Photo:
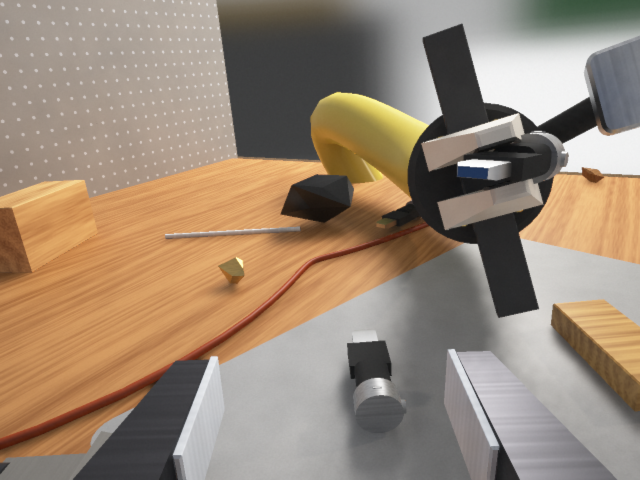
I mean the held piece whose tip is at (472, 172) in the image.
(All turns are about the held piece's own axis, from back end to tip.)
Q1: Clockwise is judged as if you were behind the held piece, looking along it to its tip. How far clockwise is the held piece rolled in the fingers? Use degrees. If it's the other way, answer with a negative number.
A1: -21
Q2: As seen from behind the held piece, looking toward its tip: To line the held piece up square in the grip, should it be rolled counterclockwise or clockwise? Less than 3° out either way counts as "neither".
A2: clockwise
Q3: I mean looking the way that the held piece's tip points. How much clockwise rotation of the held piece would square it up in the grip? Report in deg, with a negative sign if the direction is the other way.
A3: +21
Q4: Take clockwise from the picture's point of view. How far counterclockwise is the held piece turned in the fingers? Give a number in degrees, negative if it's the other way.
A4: -21
